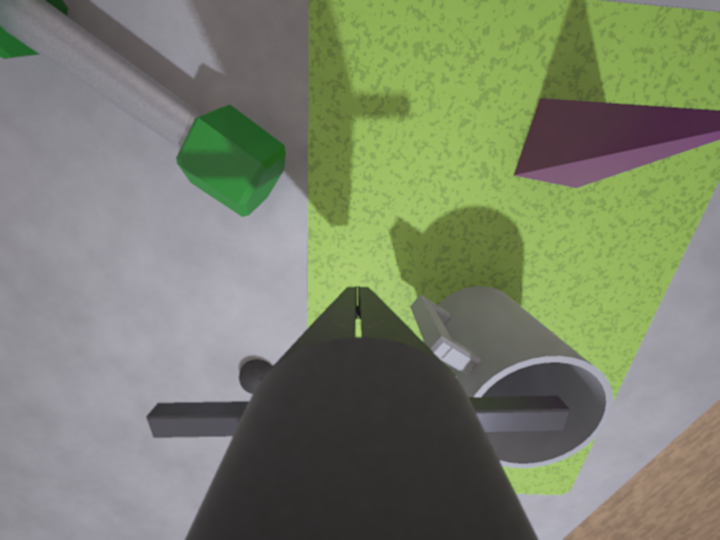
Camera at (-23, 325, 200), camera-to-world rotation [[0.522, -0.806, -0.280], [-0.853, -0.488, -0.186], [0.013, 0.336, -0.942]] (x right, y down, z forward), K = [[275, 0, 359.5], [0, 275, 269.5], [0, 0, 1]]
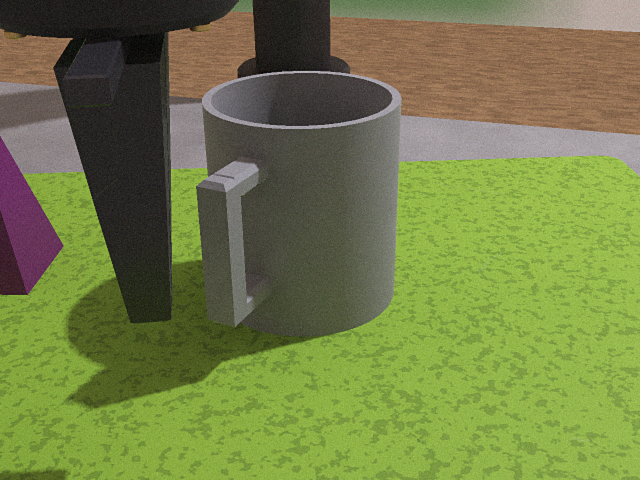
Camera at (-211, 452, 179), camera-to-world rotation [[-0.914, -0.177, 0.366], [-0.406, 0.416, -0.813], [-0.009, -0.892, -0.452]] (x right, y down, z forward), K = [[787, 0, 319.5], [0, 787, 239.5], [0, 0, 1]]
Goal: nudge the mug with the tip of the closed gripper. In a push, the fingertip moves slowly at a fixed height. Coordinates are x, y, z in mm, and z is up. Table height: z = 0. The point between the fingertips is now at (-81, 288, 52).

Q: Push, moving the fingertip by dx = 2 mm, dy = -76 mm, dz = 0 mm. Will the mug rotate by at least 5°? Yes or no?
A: No

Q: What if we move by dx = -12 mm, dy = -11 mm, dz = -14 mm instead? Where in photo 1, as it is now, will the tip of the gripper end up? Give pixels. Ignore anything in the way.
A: (362, 307)

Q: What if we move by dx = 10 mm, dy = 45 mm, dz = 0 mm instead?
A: (298, 242)

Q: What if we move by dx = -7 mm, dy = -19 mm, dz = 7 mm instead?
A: (379, 325)

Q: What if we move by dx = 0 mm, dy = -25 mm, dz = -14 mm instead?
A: (389, 303)

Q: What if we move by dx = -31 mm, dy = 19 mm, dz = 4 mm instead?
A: (303, 323)

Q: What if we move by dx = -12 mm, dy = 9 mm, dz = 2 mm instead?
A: (335, 304)

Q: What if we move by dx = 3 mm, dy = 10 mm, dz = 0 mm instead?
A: (346, 283)

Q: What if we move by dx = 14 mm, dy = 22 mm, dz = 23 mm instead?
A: (334, 270)
